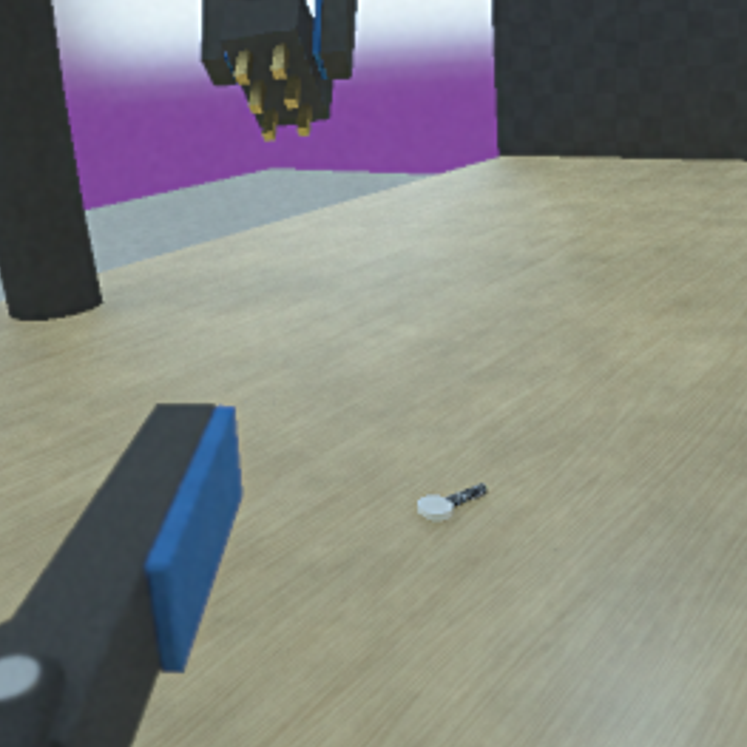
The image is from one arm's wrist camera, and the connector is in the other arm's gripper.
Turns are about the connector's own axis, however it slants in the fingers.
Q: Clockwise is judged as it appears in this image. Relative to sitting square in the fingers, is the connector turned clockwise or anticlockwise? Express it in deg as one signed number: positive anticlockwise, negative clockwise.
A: 6
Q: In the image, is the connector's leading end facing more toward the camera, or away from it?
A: toward
